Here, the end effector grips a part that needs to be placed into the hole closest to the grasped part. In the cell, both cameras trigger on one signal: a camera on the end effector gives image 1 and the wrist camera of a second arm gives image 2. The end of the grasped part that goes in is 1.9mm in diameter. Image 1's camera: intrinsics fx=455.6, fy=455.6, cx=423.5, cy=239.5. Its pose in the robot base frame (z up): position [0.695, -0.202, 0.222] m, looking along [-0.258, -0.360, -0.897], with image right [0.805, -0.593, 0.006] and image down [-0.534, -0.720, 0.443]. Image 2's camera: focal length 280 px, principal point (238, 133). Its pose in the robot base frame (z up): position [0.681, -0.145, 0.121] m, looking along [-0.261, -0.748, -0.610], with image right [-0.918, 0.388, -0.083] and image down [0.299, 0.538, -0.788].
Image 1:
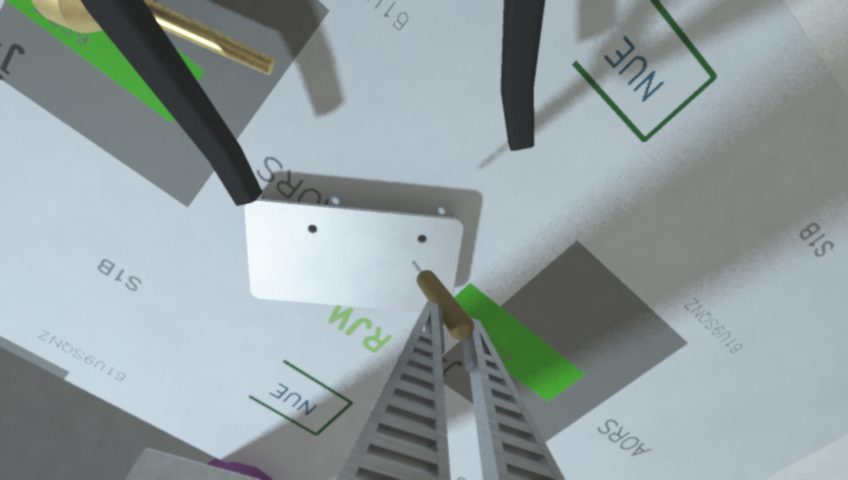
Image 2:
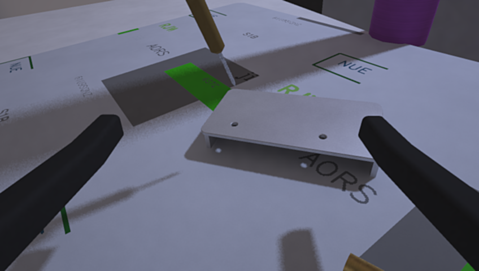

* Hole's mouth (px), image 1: (422, 239)
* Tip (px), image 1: (412, 260)
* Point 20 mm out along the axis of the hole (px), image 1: (422, 258)
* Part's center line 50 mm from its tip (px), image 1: (444, 303)
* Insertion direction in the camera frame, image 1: [-0.01, -0.44, 0.90]
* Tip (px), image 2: (235, 86)
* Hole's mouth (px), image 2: (234, 124)
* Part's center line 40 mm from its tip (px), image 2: (204, 20)
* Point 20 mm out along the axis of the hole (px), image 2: (231, 97)
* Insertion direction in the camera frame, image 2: [0.08, 0.79, 0.61]
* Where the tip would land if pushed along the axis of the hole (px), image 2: (239, 128)
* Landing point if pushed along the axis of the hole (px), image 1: (413, 232)
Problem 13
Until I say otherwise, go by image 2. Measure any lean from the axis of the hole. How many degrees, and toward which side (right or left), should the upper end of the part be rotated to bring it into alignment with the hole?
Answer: 16.2° to the right
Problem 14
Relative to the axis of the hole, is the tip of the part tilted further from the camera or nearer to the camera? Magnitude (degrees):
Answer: Further, 7.0°
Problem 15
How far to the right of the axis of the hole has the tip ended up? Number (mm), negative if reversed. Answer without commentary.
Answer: +3.0
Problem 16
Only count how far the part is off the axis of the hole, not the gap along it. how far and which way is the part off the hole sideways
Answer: 3.0 mm right
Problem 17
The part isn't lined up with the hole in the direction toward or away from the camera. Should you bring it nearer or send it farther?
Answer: Farther
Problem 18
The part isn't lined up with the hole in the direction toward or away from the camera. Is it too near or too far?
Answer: Too near
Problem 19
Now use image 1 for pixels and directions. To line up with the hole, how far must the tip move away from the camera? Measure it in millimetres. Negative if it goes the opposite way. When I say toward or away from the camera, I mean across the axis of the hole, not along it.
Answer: +3.8
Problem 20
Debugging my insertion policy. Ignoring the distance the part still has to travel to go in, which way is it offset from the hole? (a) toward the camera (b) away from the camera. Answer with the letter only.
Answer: a
